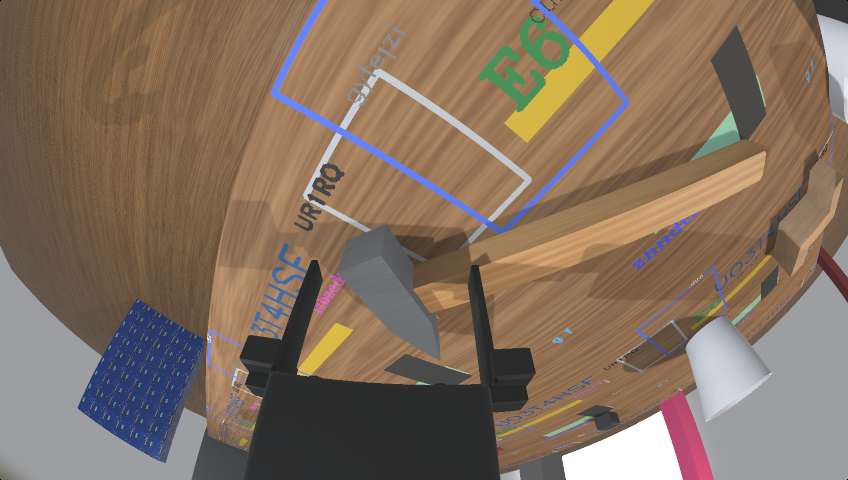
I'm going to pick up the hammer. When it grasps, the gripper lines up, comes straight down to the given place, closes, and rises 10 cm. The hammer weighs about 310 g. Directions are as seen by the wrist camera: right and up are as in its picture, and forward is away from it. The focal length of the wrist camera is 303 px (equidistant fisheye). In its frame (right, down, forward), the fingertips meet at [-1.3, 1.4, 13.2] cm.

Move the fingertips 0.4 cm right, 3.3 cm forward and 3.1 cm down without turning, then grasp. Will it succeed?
Yes
